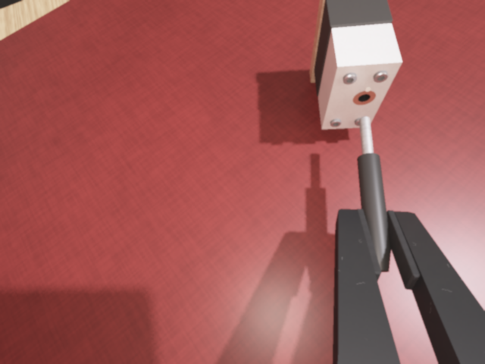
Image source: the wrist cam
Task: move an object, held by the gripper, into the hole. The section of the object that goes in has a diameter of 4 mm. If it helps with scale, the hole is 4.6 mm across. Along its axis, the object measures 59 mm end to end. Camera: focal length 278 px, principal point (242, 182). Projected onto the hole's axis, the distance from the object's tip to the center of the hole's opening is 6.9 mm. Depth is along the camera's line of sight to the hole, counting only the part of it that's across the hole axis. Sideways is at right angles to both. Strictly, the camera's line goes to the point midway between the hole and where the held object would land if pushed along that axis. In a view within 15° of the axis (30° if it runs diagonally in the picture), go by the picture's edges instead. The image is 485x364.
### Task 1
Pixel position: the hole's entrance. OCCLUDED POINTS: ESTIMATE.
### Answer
(364, 98)
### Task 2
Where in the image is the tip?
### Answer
(364, 118)
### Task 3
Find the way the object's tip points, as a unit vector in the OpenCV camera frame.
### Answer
[0.09, -0.92, 0.39]
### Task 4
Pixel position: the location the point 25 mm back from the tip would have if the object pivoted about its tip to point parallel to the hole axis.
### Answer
(374, 174)
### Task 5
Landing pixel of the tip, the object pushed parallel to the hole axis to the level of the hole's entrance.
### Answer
(361, 104)
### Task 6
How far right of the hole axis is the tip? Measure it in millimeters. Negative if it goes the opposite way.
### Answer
-1.3
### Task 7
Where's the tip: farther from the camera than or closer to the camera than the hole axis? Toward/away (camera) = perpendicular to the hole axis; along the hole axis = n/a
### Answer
Farther
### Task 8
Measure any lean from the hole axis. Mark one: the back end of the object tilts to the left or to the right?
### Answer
left
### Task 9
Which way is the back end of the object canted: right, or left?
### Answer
It's canted left.
